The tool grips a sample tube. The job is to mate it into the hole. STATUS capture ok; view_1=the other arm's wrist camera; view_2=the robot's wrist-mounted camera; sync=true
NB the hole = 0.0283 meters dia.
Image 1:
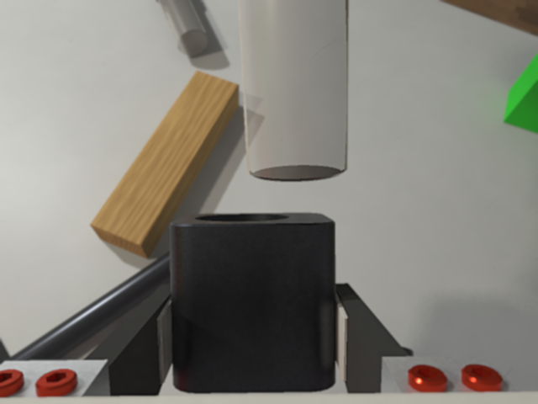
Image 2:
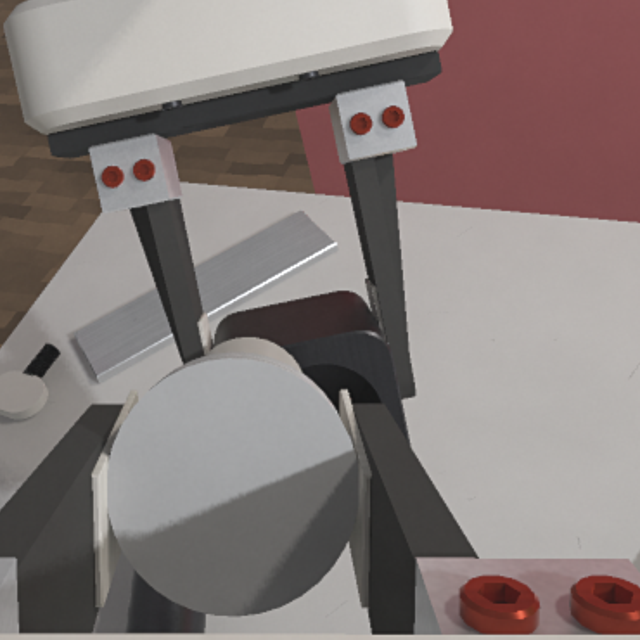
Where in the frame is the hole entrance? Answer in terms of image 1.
(242,217)

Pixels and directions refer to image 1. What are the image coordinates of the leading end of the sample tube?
(297,172)

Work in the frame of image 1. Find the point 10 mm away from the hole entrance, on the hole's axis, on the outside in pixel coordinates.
(242,183)

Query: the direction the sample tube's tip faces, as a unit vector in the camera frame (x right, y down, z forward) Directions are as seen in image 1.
[0.04, 0.97, 0.25]

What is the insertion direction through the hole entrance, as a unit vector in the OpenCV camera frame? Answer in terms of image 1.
[0.01, 1.00, 0.05]

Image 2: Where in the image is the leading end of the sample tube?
(247,397)

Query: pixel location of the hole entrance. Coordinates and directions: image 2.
(324,422)

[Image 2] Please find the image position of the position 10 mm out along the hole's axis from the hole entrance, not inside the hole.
(328,438)

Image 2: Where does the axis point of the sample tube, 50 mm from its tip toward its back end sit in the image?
(241,437)

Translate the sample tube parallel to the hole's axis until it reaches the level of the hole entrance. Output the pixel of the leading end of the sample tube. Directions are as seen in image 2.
(248,378)

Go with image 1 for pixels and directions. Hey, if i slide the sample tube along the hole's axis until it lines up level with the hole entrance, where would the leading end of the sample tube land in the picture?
(297,221)

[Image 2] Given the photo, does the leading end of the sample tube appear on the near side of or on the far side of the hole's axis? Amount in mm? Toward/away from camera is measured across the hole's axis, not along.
near side, 12.4 mm

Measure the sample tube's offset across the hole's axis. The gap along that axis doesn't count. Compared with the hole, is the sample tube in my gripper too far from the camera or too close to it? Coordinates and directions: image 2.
It's too close to the camera.

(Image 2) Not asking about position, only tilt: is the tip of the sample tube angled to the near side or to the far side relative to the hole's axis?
far side
